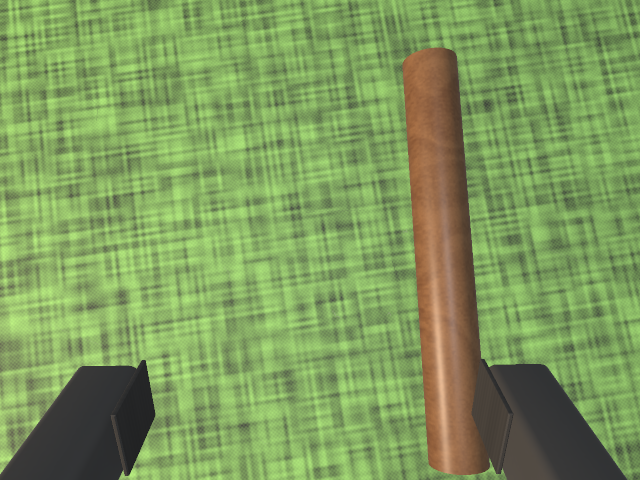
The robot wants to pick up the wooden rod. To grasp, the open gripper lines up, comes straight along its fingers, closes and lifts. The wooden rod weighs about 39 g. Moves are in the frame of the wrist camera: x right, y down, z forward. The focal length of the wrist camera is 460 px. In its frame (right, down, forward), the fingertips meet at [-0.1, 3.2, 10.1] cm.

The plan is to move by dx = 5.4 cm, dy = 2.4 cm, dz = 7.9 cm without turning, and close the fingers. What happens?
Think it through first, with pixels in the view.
Open fingertips: [364, 385] and [545, 384]
Their height above the table: 1.1 cm
Way in: clear.
The fingers overlap it by 1.8 cm from their tips.
Width at the pads: 2.2 cm
Once gripped, the pads press on it head-on.
Weight: about 39 g
Center of mass: [443, 252]
The pads can hold that.
Answer: It's held firmly, and lifts cleanly.
